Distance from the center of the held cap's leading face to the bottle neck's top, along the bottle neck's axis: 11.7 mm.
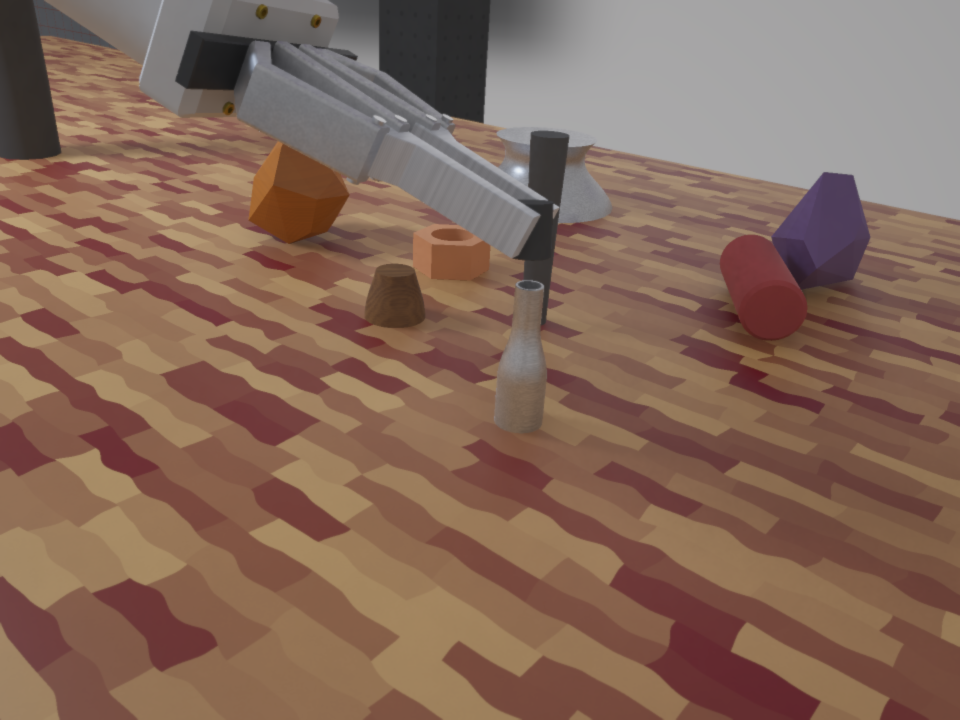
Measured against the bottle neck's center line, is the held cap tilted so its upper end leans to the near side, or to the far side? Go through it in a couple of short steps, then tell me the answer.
If it were straight, the held cap would be seen about 72° from end-on
It's seen about 80° from end-on
Its upper end leans 80 - 72 = 8° to the far side, so its lower end points to the near side
Answer: Far side

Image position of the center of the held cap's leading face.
(529,256)

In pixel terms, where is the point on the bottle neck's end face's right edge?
(544,286)

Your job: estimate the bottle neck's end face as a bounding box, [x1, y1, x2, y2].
[515, 280, 544, 290]

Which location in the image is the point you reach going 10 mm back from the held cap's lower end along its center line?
(530,228)

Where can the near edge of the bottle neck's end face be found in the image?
(529,290)

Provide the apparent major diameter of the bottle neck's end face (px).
29 px

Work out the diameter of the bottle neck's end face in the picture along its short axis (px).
10 px

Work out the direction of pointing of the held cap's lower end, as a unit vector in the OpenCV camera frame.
[-0.01, 0.95, 0.30]

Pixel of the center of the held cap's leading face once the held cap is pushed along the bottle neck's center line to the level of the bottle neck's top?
(527,288)
